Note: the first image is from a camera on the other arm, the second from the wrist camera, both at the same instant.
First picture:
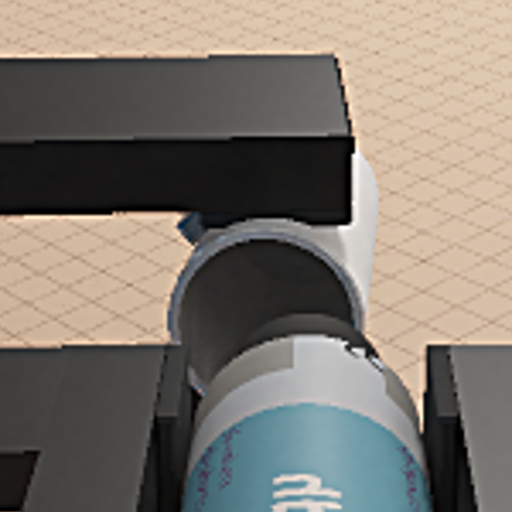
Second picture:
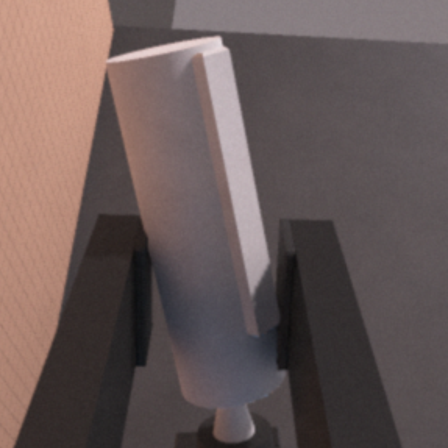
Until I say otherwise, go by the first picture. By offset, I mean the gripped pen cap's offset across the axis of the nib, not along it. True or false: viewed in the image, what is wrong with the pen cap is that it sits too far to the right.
False

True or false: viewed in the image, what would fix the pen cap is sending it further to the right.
True

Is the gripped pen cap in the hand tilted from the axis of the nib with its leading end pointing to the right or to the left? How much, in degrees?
3.6° left

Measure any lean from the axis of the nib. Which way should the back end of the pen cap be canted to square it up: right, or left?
It should be canted left.

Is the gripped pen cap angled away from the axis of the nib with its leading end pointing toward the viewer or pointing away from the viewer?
Toward

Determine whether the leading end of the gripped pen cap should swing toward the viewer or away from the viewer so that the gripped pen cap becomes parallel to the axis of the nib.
Away

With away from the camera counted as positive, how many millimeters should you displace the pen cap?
1 mm

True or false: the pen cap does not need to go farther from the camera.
False

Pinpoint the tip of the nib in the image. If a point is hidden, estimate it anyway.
[307, 357]

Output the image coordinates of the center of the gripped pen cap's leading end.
[266, 325]

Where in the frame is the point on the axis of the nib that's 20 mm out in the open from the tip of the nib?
[307, 278]

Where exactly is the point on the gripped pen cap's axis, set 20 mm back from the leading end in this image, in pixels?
[281, 274]

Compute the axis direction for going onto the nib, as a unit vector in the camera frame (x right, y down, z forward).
[0.00, 0.41, -0.91]

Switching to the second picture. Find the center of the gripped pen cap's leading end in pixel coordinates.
[233, 382]

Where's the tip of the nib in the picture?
[231, 398]

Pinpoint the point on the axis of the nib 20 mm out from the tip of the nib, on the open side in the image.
[222, 297]

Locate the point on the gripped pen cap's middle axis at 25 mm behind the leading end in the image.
[205, 248]

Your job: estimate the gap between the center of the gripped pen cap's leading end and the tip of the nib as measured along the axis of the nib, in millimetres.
5

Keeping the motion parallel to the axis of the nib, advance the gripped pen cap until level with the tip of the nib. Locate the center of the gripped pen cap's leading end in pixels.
[236, 409]

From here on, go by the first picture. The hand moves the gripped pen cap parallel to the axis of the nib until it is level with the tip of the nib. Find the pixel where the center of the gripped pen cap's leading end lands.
[264, 348]
